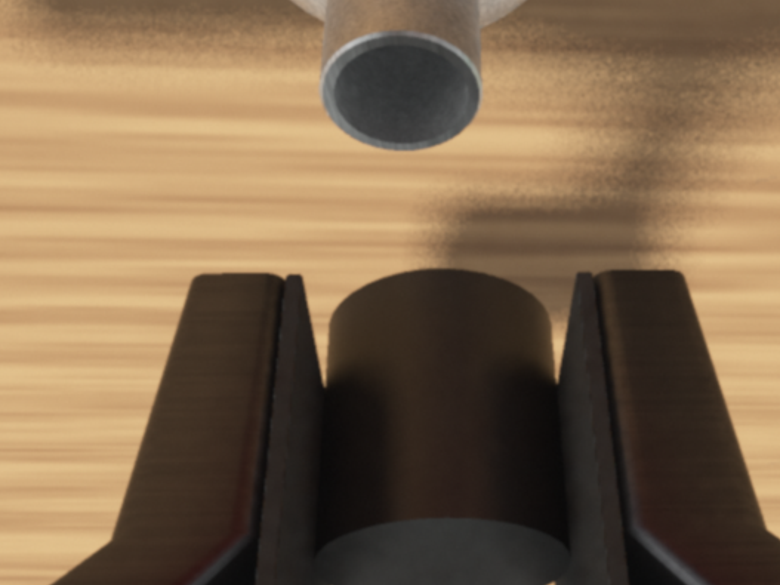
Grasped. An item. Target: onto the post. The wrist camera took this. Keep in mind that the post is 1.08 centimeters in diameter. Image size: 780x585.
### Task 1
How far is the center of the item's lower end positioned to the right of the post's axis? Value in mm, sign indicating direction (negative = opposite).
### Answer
2.7

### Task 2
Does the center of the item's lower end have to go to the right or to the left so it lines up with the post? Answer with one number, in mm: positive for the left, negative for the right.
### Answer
2.7

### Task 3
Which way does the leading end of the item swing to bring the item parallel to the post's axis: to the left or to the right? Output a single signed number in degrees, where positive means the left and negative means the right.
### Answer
0

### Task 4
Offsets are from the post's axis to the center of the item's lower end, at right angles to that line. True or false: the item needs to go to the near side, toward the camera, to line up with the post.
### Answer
True

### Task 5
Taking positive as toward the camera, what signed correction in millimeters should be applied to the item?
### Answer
+13.4 mm
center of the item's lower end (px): (440, 330)
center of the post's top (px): (401, 96)
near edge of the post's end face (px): (400, 32)
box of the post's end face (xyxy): [319, 32, 482, 153]
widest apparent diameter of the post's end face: 164 px
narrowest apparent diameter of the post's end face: 120 px
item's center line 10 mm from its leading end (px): (441, 458)
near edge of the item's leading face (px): (442, 265)

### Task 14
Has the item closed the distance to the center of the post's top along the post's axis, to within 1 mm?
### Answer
no
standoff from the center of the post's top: 9.7 mm
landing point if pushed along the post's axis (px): (439, 224)
